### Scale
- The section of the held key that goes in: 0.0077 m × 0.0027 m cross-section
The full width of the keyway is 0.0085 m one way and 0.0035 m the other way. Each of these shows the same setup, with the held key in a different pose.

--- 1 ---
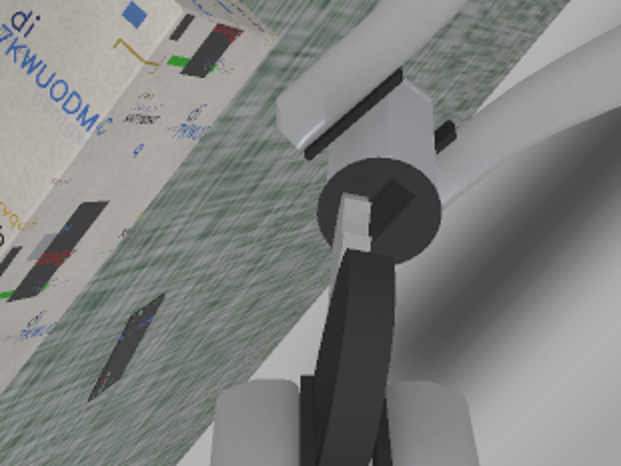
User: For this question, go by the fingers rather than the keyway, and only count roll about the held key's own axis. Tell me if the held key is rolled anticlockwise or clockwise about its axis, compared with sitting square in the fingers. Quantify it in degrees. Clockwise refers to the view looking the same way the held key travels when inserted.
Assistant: Clockwise, 9.5 degrees
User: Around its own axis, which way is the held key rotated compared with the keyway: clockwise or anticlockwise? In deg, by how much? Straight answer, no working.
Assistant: Anticlockwise, 26.6 degrees
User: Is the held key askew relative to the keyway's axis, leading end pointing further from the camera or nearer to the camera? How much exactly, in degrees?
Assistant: 0.0 degrees
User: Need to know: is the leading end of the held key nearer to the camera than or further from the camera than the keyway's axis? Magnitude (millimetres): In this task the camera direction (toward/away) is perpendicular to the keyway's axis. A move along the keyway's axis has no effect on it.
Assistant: Nearer, 2.3 mm
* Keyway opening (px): (379, 213)
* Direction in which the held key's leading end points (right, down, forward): [0.06, -0.58, 0.81]
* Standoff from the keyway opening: 2.1 mm

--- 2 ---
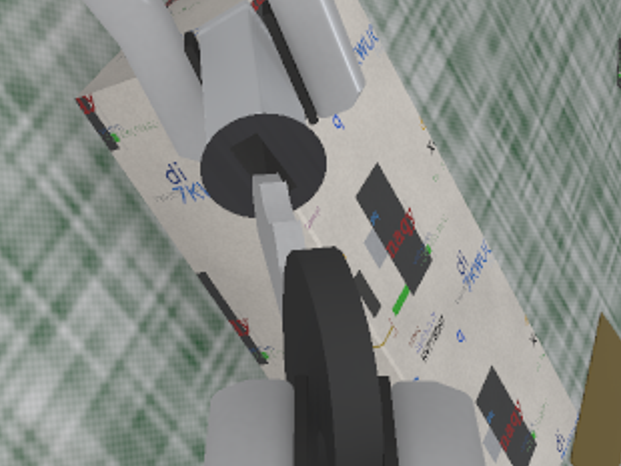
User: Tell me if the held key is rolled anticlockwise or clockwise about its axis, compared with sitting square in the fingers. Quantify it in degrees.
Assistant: Anticlockwise, 0.1 degrees
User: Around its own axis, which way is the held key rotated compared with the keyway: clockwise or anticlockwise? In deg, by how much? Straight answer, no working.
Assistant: Clockwise, 31.6 degrees
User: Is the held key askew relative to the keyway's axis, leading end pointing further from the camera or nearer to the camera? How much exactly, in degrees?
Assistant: Further, 2.9 degrees
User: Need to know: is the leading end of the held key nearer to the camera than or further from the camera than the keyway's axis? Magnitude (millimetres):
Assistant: Nearer, 0.4 mm
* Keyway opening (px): (263, 167)
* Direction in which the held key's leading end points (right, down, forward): [-0.18, -0.64, 0.75]
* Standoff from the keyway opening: 3.4 mm
